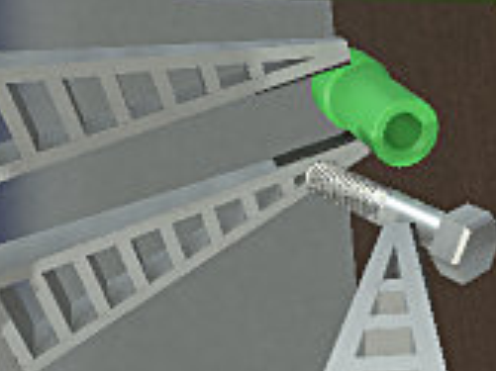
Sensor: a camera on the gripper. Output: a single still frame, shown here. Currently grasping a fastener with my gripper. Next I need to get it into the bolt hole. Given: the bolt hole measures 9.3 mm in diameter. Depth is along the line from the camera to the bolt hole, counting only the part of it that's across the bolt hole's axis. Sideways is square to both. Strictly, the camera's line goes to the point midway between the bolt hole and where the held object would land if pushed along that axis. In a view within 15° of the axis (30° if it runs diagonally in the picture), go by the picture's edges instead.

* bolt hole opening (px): (406, 133)
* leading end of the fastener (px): (317, 175)
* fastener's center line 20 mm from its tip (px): (380, 204)
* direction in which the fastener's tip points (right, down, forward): [-0.68, -0.35, 0.65]
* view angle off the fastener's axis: 46 degrees
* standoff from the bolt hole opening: 1.5 mm
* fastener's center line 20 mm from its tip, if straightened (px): (349, 213)
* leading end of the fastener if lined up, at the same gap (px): (409, 136)
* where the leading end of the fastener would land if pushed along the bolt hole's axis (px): (315, 173)
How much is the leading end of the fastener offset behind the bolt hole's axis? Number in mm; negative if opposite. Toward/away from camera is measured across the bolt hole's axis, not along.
-10.2
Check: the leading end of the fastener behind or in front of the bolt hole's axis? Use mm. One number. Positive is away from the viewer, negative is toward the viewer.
-10.2
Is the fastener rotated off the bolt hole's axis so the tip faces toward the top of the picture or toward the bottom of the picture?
down
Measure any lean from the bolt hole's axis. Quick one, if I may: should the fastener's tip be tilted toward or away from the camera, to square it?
Away
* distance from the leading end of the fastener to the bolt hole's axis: 23.2 mm
